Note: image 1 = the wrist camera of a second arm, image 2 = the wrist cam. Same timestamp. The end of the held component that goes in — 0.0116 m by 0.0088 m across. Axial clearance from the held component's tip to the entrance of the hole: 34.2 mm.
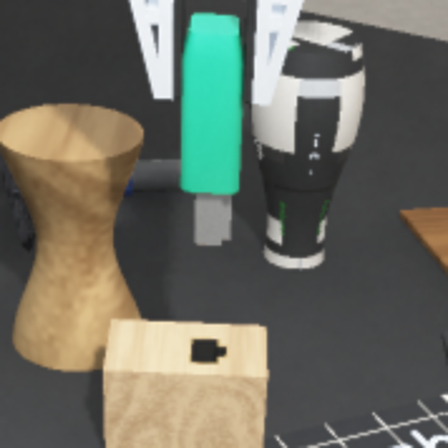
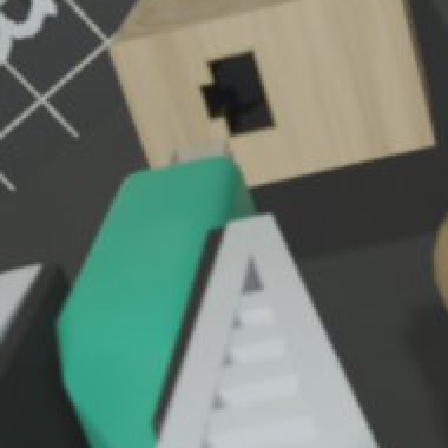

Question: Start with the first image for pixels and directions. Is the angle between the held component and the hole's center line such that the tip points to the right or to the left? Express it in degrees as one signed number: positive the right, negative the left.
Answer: 0
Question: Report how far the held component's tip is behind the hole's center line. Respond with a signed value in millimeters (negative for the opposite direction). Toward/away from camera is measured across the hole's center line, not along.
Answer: 0.1
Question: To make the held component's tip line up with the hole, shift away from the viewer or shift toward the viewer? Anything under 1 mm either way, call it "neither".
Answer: neither
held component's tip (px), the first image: x=208, y=235
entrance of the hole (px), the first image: x=204, y=351
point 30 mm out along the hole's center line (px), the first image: x=207, y=250
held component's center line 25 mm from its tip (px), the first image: x=211, y=139
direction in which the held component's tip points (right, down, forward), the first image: [-0.07, 0.79, 0.61]
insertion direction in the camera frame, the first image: [-0.07, 0.79, 0.61]
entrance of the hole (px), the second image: x=241, y=94
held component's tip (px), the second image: x=215, y=184
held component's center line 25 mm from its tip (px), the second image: x=187, y=276
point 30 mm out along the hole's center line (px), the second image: x=218, y=171
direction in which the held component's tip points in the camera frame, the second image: [0.00, -0.48, 0.88]
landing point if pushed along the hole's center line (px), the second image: x=241, y=94
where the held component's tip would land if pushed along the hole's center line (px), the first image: x=204, y=350
